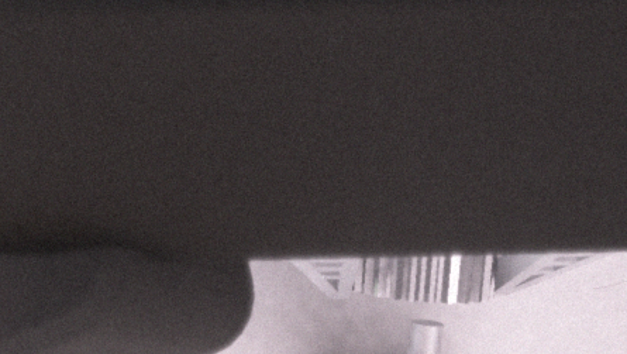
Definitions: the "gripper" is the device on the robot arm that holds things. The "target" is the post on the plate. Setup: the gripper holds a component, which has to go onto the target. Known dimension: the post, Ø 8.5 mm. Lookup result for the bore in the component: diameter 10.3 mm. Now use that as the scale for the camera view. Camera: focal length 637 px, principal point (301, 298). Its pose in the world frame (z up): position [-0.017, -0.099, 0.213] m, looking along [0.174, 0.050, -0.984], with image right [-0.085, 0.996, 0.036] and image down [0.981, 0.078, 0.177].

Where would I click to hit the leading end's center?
(419, 290)
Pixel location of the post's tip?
(427, 322)
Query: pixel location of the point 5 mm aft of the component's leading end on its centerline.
(420, 271)
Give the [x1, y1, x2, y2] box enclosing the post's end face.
[411, 319, 443, 326]
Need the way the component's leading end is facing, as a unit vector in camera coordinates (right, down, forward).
[-0.05, 0.98, 0.17]
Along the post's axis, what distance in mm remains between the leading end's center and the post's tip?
8.8 mm
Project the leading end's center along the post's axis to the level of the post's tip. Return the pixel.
(415, 324)
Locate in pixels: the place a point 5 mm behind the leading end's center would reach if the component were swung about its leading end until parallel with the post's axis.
(421, 271)
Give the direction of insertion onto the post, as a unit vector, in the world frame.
[1.00, 0.00, 0.00]
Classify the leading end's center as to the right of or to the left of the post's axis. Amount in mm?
Left, 3.1 mm
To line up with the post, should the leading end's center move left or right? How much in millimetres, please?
Right, 3.1 mm
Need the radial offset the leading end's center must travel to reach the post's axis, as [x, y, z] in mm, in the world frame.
[0.0, 4.0, -3.3]
